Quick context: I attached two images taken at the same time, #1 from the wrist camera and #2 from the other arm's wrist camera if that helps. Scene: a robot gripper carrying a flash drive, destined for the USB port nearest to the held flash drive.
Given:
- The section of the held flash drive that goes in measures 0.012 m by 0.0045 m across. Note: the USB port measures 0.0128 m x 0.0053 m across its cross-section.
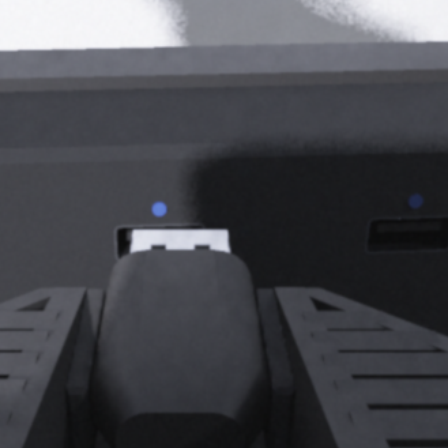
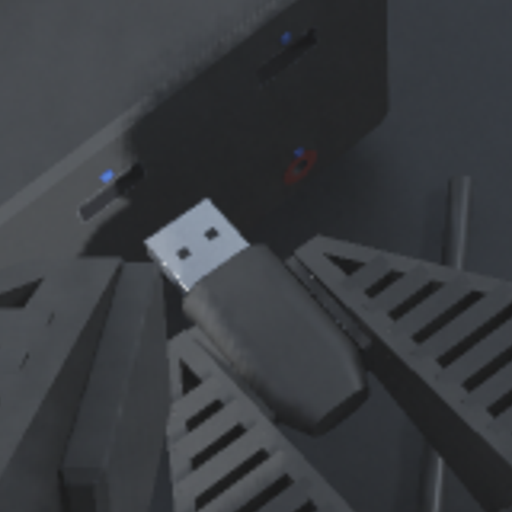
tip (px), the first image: [180, 245]
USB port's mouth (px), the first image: [160, 242]
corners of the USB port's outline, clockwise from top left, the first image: [116, 227], [203, 225], [202, 257], [117, 260]
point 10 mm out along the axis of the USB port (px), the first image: [163, 273]
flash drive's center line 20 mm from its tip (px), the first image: [180, 323]
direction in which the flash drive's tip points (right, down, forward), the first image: [0.00, -0.51, 0.86]
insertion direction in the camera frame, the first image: [-0.06, -0.52, 0.85]
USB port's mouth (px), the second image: [111, 192]
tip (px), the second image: [177, 225]
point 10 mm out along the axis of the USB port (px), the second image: [151, 232]
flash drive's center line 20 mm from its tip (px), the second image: [256, 315]
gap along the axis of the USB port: 15.2 mm
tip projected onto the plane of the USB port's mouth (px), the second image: [115, 163]
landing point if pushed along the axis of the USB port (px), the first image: [173, 200]
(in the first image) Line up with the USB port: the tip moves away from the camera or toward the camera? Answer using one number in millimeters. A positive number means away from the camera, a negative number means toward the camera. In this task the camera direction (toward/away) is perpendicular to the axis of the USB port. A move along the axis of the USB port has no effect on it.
6.3
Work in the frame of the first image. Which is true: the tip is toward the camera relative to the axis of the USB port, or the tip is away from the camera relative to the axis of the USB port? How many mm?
6.3 mm toward
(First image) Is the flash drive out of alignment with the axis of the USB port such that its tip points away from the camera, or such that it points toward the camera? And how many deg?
1° away
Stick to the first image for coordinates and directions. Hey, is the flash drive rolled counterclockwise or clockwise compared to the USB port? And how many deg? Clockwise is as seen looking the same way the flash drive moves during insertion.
0°
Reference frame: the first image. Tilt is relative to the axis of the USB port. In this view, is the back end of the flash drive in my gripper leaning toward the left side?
Yes
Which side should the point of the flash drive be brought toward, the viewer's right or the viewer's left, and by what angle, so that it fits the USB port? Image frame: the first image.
The viewer's left, 4°
